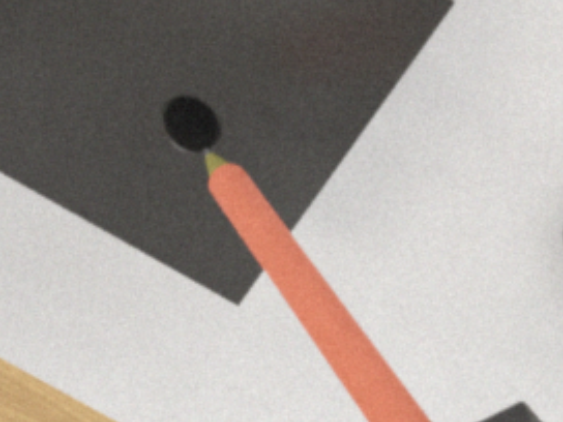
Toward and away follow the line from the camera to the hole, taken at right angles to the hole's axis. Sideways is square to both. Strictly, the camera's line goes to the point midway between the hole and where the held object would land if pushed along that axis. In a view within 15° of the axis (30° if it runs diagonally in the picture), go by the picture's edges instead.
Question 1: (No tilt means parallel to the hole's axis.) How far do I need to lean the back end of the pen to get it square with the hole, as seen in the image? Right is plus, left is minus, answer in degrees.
-28°
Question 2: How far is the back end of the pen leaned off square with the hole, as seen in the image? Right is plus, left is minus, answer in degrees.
28°
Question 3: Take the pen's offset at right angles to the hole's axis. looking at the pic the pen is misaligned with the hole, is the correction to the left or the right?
to the left
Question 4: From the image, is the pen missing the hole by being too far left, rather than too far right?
No
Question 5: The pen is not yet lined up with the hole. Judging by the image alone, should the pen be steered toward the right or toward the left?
Toward the left
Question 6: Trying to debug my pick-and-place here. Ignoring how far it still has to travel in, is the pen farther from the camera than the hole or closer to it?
Closer
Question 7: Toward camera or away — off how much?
12 mm toward the camera.
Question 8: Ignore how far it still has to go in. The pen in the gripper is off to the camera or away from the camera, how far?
To the camera, 12 mm.
